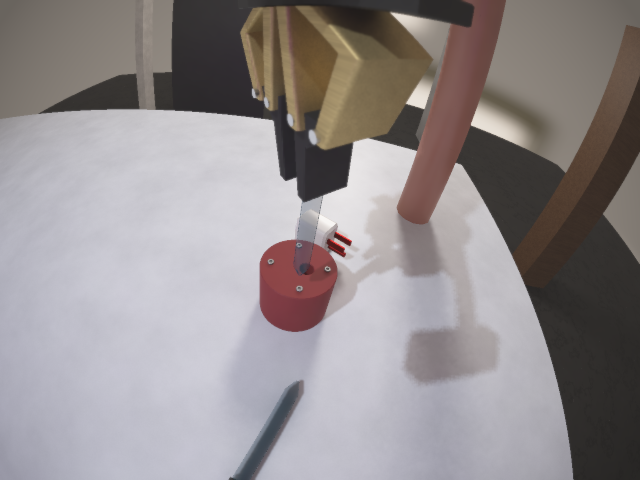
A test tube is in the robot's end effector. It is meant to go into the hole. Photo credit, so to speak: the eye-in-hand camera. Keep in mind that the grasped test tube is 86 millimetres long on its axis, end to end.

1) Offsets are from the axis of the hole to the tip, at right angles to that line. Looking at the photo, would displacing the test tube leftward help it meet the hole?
No

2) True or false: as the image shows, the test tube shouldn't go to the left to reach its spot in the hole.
True
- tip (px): (299, 274)
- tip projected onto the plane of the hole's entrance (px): (297, 287)
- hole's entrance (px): (306, 268)

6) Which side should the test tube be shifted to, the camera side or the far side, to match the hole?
The far side, 18.1 mm.
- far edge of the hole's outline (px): (307, 263)

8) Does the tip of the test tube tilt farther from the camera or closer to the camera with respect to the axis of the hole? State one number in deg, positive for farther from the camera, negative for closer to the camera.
0
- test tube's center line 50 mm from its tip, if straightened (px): (310, 210)
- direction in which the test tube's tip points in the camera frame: [-0.15, 0.72, 0.68]
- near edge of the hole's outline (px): (305, 274)
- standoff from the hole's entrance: 14.2 mm

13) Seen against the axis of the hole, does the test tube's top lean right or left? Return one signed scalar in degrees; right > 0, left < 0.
0
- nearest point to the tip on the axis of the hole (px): (309, 255)
